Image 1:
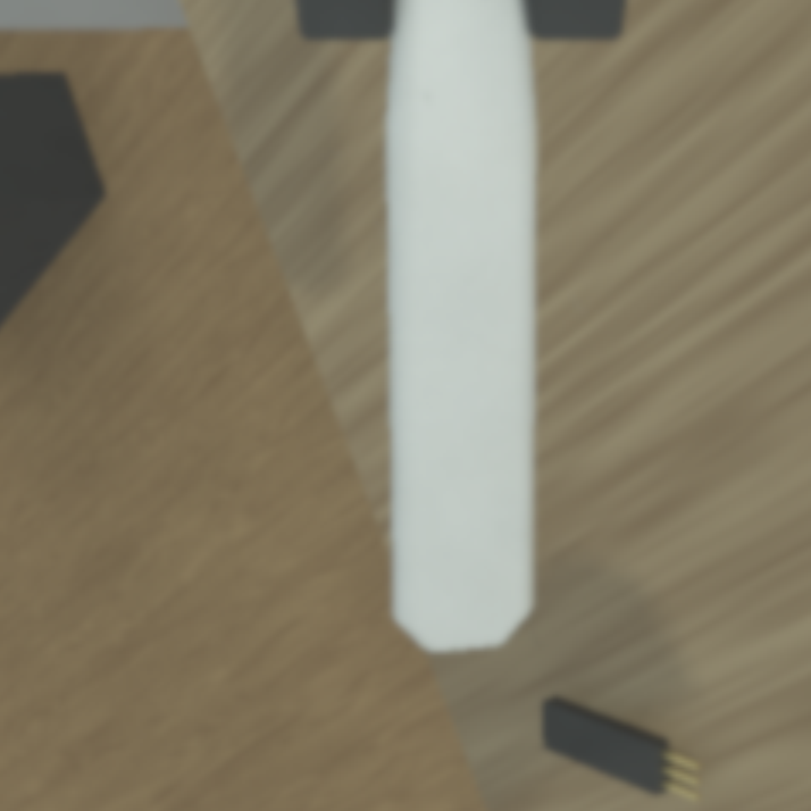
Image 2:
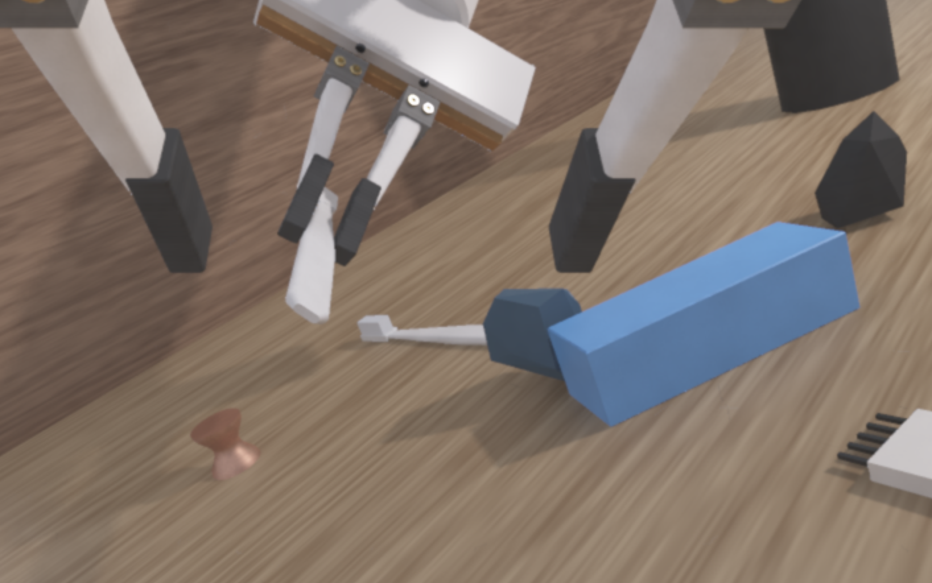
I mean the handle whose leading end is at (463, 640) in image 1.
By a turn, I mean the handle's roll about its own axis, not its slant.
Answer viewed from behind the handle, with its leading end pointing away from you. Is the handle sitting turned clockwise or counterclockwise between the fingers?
counterclockwise
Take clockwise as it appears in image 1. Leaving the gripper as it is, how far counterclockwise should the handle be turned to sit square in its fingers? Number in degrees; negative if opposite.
-10
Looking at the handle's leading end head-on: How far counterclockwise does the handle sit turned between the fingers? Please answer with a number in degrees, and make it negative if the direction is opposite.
-10
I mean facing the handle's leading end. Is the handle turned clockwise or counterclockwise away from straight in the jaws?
clockwise
